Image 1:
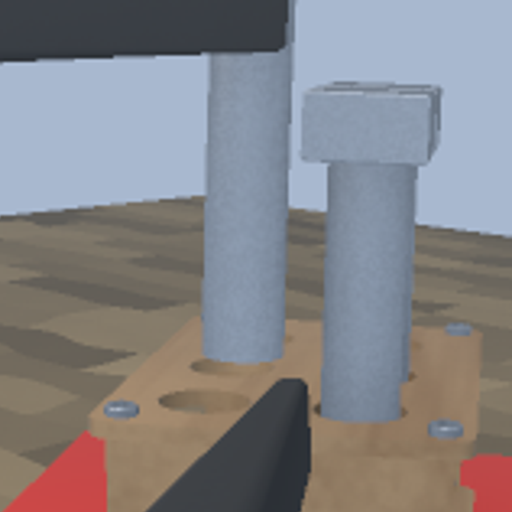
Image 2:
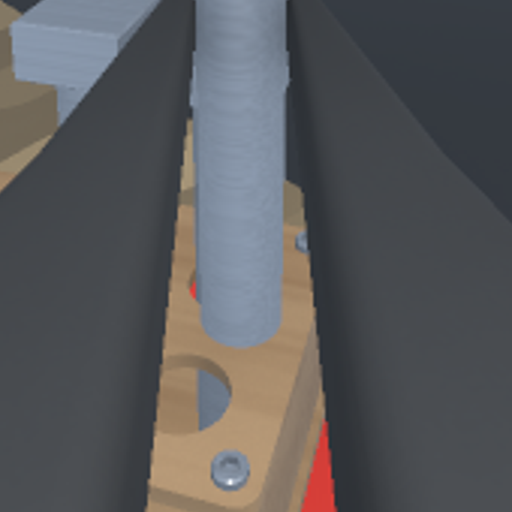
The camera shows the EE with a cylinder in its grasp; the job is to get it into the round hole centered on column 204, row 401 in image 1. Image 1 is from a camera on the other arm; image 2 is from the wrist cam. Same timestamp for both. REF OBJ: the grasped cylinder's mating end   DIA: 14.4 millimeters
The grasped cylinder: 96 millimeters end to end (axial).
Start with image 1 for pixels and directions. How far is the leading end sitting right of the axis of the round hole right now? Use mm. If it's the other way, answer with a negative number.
7
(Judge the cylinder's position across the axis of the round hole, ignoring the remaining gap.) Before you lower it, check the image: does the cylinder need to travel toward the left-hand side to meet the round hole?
Yes
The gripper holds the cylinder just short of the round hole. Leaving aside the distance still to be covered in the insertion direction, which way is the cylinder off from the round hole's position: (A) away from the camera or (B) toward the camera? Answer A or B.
B
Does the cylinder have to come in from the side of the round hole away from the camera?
No
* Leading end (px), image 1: [243, 353]
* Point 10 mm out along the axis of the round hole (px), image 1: [205, 347]
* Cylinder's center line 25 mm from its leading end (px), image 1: [246, 211]
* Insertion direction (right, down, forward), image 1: [-0.05, 0.99, 0.15]
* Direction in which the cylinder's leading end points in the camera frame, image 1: [-0.05, 0.99, 0.15]
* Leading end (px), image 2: [240, 316]
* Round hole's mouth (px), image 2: [182, 392]
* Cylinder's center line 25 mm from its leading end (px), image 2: [240, 195]
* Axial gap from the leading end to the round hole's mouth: 11 mm
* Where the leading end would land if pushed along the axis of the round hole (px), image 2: [240, 366]
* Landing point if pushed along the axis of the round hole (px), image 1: [242, 415]
